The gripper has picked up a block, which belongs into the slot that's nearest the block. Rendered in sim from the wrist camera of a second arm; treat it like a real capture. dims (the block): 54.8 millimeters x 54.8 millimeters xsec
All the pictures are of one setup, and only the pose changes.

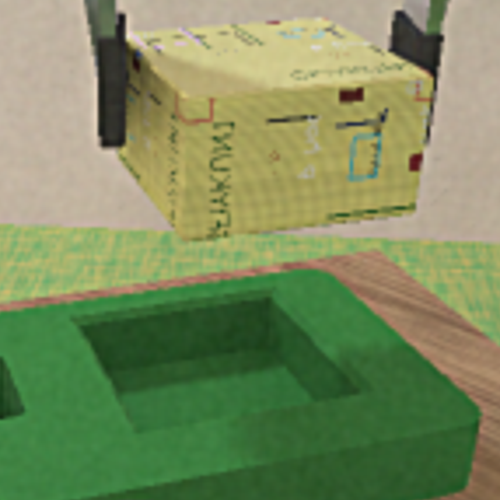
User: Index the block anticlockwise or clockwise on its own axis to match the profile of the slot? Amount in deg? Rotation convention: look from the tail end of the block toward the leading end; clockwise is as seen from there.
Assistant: 1° anticlockwise
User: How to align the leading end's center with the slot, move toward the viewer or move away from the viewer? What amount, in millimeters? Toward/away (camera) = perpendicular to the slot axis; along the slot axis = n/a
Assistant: 1.9 mm toward
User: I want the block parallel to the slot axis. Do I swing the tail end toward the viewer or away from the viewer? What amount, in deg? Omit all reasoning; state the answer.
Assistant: 1° away

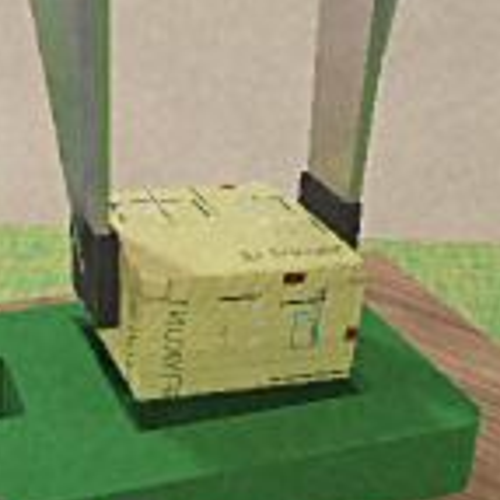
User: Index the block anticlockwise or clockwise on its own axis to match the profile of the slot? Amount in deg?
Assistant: 0°
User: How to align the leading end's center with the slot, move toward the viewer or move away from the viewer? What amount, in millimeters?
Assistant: 1.8 mm toward
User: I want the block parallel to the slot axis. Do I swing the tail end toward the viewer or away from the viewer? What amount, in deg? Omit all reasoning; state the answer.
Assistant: 1° toward

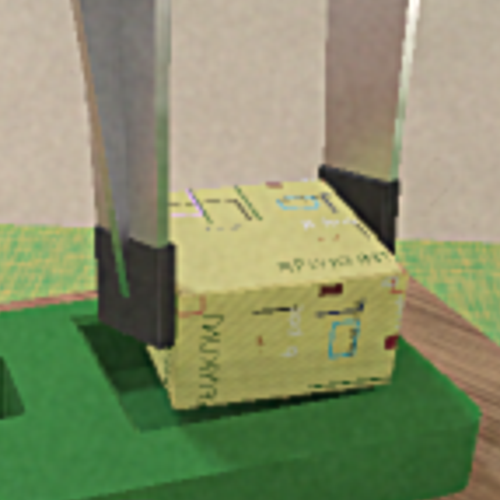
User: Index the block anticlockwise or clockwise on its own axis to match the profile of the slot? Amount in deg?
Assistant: 5° anticlockwise
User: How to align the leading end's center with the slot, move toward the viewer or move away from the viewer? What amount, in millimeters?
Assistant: 3.8 mm toward
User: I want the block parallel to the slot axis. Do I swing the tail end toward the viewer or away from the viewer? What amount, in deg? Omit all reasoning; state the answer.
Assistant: 3° away

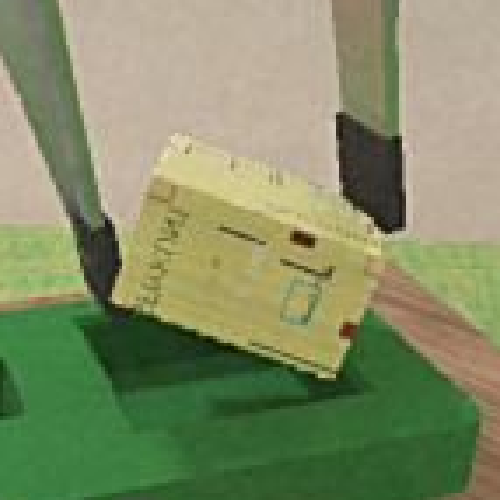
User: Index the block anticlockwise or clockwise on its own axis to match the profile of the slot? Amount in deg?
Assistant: 25° anticlockwise
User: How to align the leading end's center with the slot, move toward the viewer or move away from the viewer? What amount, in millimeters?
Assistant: 0.3 mm away
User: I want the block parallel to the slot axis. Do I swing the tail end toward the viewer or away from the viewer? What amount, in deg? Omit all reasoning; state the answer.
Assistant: 8° toward

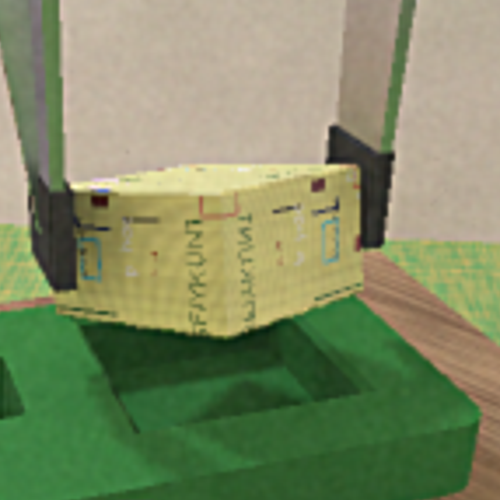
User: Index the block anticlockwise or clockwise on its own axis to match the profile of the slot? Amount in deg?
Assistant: 30° clockwise
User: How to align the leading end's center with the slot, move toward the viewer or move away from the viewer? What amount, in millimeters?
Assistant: 3.4 mm away
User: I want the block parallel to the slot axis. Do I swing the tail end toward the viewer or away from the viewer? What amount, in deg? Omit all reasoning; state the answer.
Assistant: 14° toward
